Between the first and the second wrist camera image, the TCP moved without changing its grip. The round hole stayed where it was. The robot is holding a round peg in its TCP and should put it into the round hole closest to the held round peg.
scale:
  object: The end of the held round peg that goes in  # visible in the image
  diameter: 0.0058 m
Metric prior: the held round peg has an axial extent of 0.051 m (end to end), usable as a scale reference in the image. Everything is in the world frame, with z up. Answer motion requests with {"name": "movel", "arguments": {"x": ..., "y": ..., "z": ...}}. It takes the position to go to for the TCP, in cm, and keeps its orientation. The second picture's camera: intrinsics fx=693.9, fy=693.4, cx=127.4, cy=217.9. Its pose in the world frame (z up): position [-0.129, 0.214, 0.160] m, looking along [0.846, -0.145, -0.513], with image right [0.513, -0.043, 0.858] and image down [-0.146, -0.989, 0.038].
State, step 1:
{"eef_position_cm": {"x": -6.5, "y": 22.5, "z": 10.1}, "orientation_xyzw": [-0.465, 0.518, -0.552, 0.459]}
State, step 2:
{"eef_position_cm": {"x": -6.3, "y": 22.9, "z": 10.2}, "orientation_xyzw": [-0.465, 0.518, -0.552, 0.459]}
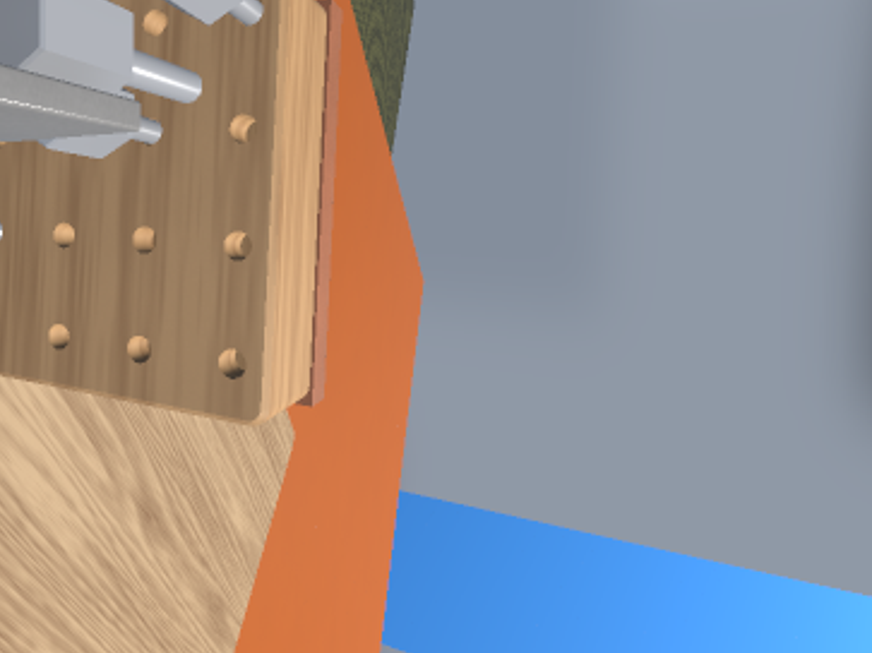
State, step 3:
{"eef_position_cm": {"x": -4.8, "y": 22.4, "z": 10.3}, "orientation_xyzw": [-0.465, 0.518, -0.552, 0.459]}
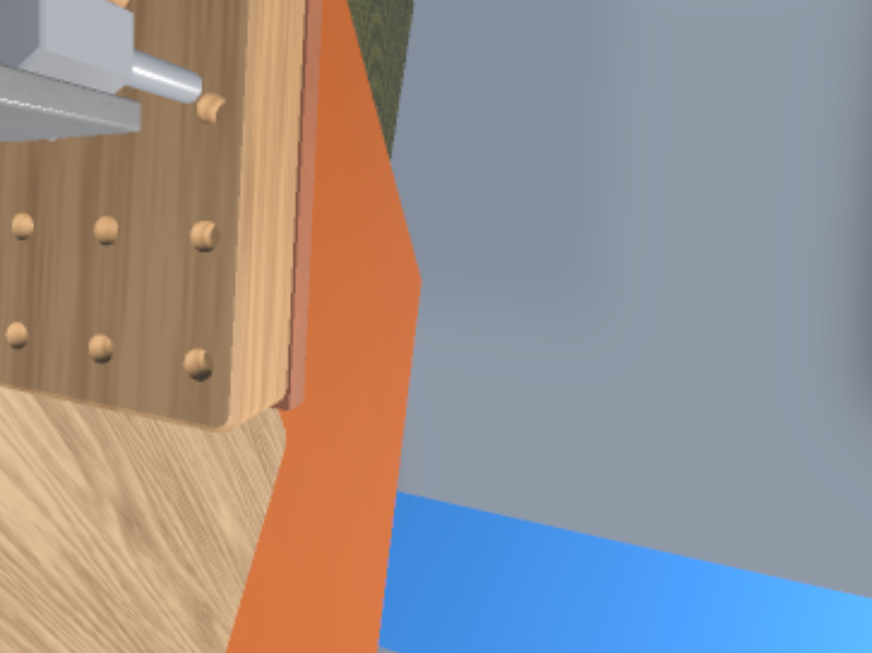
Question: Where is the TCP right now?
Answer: {"x": -4.8, "y": 22.4, "z": 10.3}
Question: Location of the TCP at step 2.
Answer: {"x": -6.3, "y": 22.9, "z": 10.2}
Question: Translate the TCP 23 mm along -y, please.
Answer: {"name": "movel", "arguments": {"x": -4.8, "y": 20.1, "z": 10.3}}
